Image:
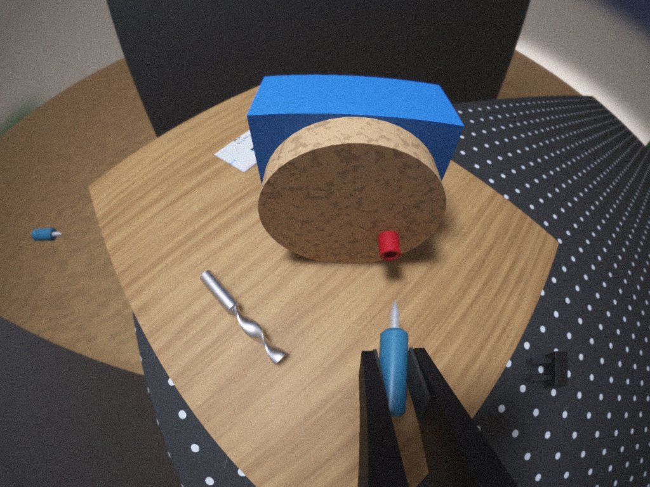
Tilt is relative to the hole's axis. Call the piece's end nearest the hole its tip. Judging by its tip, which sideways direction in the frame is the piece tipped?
Right
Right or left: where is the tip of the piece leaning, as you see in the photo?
right
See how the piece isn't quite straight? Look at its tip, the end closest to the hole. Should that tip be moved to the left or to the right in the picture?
Left
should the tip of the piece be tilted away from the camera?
no
